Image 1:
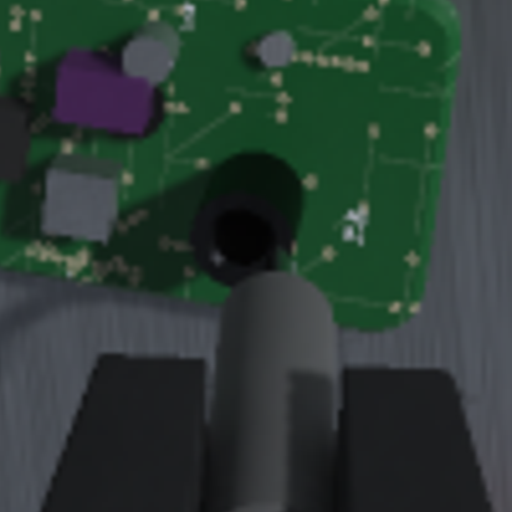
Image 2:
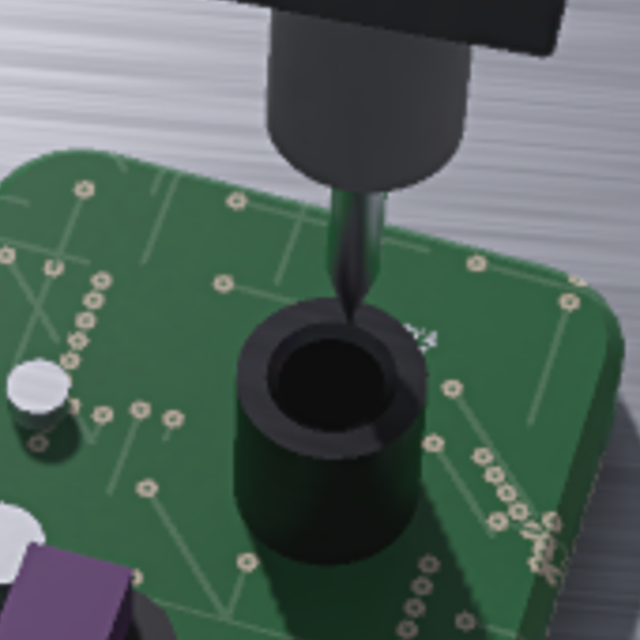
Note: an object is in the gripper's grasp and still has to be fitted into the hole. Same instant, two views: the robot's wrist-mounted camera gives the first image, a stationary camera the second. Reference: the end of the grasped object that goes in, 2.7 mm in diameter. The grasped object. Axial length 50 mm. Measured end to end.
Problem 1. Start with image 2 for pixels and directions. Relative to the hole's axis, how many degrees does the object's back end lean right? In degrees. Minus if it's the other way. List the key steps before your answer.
Tip at x=348, y=318
10 mm back along its center line: x=359, y=182
If it were straight, that would be at x=355, y=199
The difference has a component of 2.9 px right
At about 21.39 px/mm, that's 2.9 / 21.39 = 0.1 mm
Its back end leans asin(0.1 / 10) = 1° that way, so its tip points left
So: 1

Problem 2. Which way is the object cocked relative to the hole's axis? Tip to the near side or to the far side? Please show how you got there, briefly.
If it were straight, the object would be seen about 34° from end-on
It's seen about 39° from end-on
Its back end leans 39 - 34 = 5° to the far side, so its tip points to the near side
So: Near side

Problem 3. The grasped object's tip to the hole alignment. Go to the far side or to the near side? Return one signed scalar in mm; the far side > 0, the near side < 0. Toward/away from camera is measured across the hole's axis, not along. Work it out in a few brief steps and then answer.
Image 2: tip at x=348, y=318, hole at x=332, y=377
Image 1: tip at x=279, y=247, hole at x=241, y=241
Let g be the gap along the axis, d the offset away from image 2's camera, and s the offset to the right in image 2
s ≈ 0.6 mm
In image 2 it looks 2.9 mm out along the axis: 0.54 g + 0.84 d = 2.9
In image 1 it looks -0.6 mm out along the axis: 0.43 g - 0.36 d + 0.83 s = -0.6
Solving: g = 0.2 mm, d = 3.3 mm
So: -3.3
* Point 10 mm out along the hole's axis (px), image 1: x=225, y=291
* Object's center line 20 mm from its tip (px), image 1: x=275, y=356
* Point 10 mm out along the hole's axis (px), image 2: x=338, y=259
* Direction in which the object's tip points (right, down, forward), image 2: [-0.03, 0.67, 0.75]
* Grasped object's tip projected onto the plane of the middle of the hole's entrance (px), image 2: x=348, y=320
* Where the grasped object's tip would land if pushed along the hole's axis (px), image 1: x=279, y=246

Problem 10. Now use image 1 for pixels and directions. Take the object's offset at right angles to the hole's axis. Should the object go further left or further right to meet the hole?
left

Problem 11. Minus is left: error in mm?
3.3 mm

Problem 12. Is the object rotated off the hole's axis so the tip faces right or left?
Left
